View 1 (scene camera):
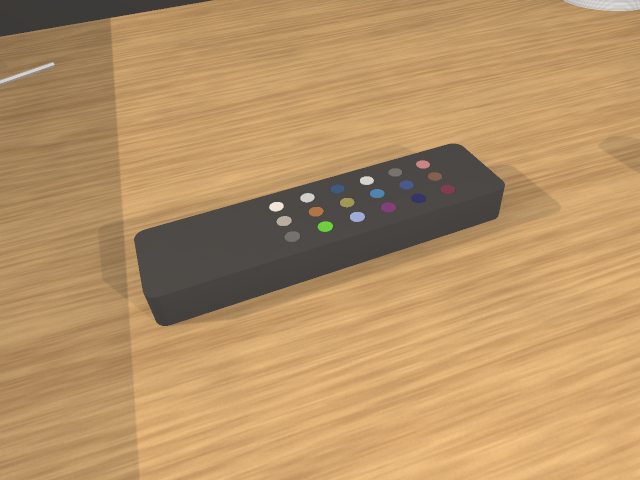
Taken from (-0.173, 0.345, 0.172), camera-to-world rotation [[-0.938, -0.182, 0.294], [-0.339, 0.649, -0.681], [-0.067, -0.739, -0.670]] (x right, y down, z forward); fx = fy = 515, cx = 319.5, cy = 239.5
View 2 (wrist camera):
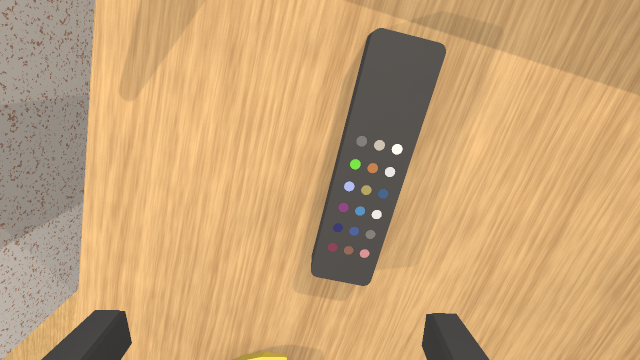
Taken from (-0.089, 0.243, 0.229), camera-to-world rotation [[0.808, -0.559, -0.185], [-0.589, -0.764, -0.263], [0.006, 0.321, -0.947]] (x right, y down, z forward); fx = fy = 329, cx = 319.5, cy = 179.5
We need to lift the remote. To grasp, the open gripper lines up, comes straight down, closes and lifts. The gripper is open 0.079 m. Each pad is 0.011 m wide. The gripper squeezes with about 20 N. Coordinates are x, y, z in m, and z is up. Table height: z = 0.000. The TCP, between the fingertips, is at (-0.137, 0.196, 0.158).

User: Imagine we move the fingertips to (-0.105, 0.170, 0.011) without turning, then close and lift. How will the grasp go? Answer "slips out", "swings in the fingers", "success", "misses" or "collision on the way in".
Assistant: success

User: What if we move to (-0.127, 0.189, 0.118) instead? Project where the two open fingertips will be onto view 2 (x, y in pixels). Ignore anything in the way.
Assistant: (217, 249) and (423, 251)

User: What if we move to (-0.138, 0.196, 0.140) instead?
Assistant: (157, 288) and (404, 290)

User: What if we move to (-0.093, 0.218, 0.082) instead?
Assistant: (255, 119) and (432, 121)

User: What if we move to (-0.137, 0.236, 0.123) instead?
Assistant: (97, 171) and (331, 174)

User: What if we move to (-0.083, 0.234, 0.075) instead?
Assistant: (251, 74) and (428, 77)

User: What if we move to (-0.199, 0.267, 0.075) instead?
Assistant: (23, 164) and (187, 167)

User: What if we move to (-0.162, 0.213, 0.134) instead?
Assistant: (79, 277) and (313, 279)
